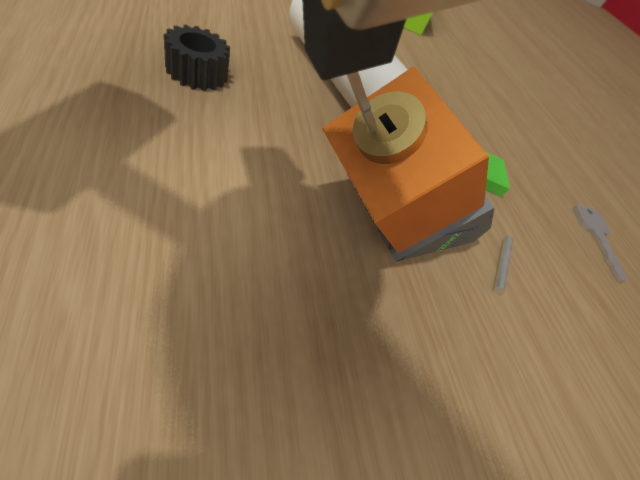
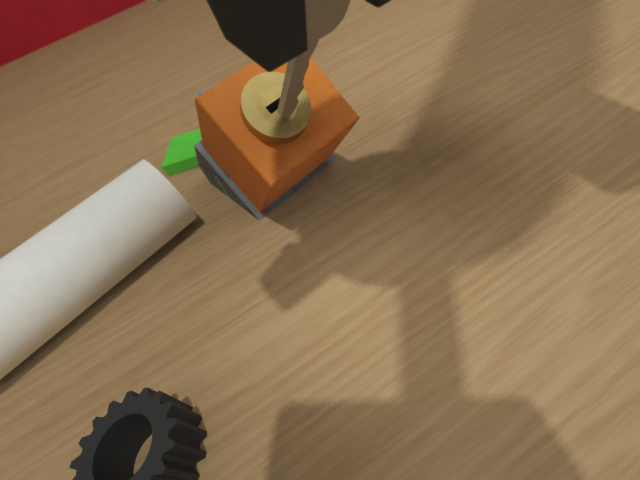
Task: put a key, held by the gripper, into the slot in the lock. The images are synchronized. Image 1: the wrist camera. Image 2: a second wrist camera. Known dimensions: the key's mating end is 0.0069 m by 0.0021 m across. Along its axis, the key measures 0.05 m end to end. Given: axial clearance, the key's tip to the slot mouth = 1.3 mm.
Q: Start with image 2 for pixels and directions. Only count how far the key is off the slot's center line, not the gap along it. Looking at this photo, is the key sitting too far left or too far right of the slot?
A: It's sitting too far right.
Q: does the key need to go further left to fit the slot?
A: yes
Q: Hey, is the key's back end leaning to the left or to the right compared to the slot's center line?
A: left
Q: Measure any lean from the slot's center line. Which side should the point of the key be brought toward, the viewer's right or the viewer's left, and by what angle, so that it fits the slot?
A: The viewer's left, 2°
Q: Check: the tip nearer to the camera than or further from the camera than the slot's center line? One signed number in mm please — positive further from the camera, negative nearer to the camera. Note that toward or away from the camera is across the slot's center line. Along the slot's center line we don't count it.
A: -3
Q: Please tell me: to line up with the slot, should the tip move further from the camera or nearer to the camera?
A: further
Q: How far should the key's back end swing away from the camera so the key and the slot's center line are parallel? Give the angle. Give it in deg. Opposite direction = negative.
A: -1
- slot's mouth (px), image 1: x=387, y=123
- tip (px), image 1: x=372, y=128
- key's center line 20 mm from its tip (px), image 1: x=355, y=81
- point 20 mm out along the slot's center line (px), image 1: x=370, y=76
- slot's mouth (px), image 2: x=277, y=104
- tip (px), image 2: x=286, y=114
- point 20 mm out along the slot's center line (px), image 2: x=287, y=63
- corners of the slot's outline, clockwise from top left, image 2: x=265, y=107, x=283, y=95, x=288, y=101, x=270, y=114
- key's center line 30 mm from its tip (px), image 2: x=305, y=44
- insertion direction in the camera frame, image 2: [-0.27, 0.15, 0.95]
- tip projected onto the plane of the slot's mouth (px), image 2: x=285, y=116
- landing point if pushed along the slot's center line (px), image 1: x=373, y=131
